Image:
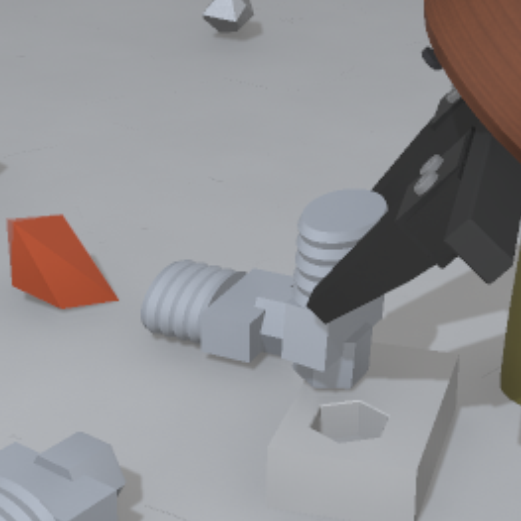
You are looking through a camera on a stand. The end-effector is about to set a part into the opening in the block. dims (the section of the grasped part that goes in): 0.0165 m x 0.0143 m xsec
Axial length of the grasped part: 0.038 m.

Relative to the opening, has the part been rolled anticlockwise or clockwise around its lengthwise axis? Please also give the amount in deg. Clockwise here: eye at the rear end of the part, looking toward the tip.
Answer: 13 deg clockwise
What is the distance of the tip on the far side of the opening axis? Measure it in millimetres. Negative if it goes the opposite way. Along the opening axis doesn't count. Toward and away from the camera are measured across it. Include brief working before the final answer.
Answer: Tip at [330, 371], opening at [349, 420]
Gap along the axis ≈ 1.4 mm
Pushed straight in, it lands at [330, 377]
Its miss has a component of 43.1 px further from the camera
Scale that way ≈ 2.46 px/mm
Offset = 43.1 / 2.46 = 17.5 mm
=> 17.5
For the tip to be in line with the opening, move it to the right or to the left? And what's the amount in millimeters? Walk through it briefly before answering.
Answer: Tip at [330, 371], opening at [349, 420]
Gap along the axis ≈ 1.4 mm
Pushed straight in, it lands at [330, 377]
Its miss has a component of 20.8 px to the left
Scale that way ≈ 4.75 px/mm
Offset = 20.8 / 4.75 = 4.4 mm
=> 4.4 mm right
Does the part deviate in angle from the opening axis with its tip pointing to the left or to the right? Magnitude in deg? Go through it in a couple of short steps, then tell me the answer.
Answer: Tip at [330, 371]
30 mm back along its center line: [341, 246]
If it were straight, that would be at [334, 244]
The difference has a component of 7.4 px to the right
At about 4.77 px/mm, that's 7.4 / 4.77 = 1.6 mm
Its rear end leans asin(1.6 / 30) = 3° that way, so its tip points to the left
=> 3 deg left
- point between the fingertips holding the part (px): [332, 272]
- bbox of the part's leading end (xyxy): [296, 354, 364, 388]
